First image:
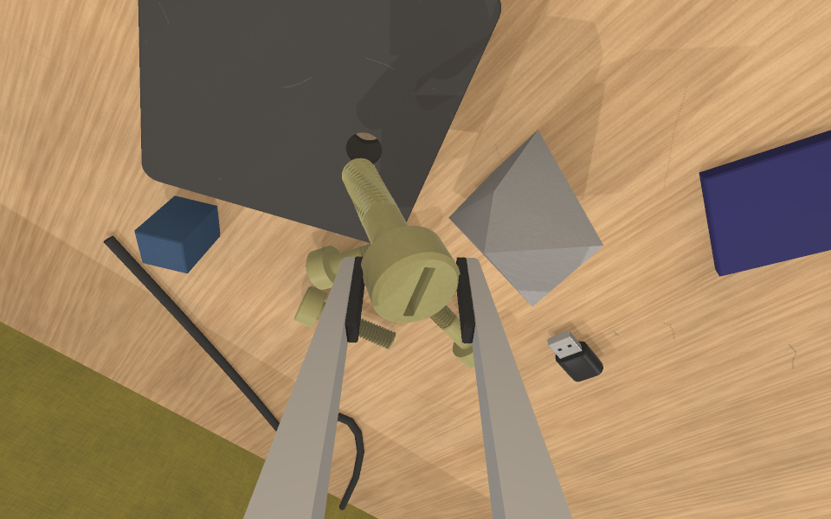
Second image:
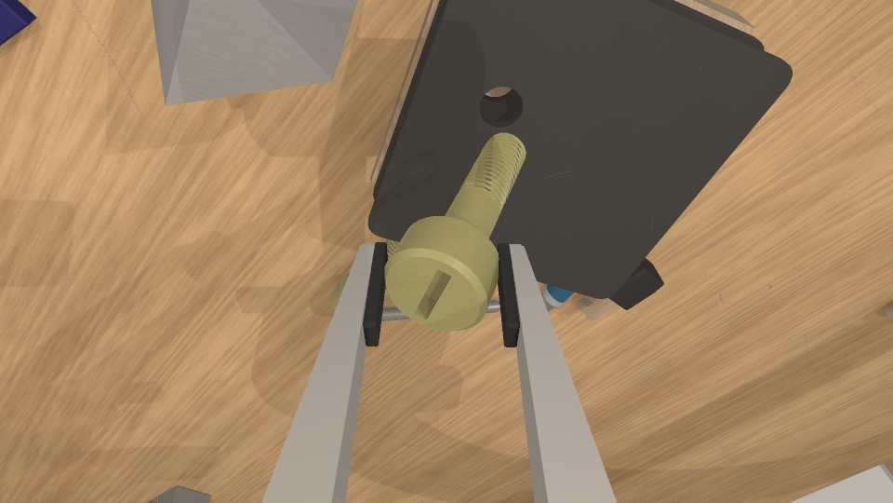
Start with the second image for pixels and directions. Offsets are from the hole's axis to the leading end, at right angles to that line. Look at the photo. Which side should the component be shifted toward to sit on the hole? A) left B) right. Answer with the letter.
B

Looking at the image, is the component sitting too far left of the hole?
Yes

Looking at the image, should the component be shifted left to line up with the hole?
No

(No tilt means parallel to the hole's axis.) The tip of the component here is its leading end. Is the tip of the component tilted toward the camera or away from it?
away

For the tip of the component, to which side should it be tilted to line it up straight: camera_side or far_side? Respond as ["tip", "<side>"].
["tip", "camera_side"]

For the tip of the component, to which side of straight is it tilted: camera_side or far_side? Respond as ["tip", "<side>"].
["tip", "far_side"]

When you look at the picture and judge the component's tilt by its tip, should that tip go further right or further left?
The tip should go further left.

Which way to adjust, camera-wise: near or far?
Near.

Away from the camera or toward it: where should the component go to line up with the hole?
Toward it
